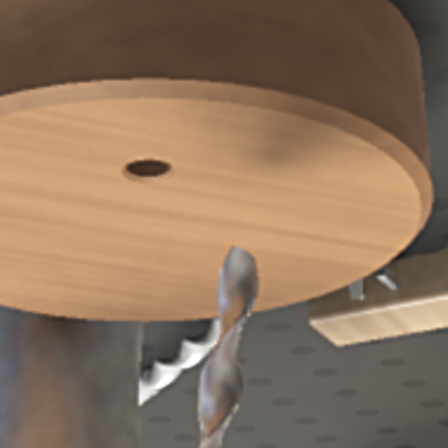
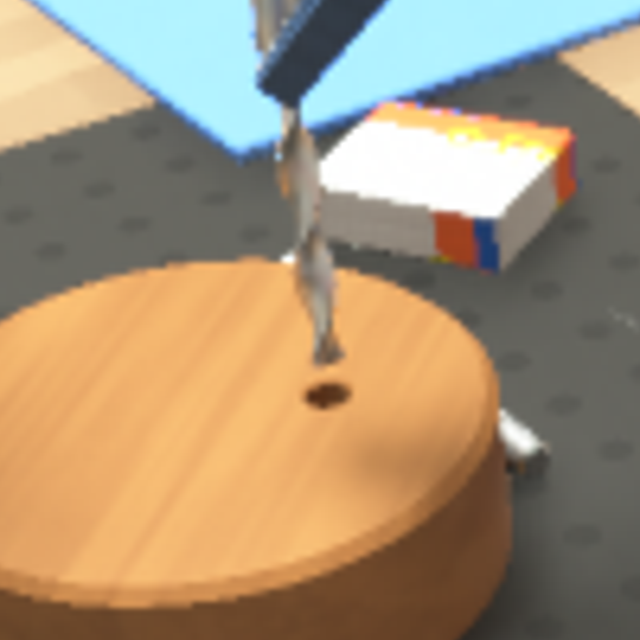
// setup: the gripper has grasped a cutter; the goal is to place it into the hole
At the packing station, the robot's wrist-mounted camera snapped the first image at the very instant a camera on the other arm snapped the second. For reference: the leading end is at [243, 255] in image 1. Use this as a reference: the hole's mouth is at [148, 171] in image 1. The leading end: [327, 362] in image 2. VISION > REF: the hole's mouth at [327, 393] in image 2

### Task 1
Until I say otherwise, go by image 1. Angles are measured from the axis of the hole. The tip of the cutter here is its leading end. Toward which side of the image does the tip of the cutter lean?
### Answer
Right

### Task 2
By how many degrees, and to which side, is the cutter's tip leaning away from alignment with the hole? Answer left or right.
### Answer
11 degrees, right
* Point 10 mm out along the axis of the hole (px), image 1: [148, 254]
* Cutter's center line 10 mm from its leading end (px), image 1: [228, 341]
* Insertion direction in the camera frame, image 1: [-0.01, -0.87, 0.50]
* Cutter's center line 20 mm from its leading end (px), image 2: [300, 180]
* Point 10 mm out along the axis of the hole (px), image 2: [315, 316]
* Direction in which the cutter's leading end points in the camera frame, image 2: [0.06, 0.88, 0.47]
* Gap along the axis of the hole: 0.0104 m
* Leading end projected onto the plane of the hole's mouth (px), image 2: [339, 443]
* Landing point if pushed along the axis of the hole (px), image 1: [240, 168]
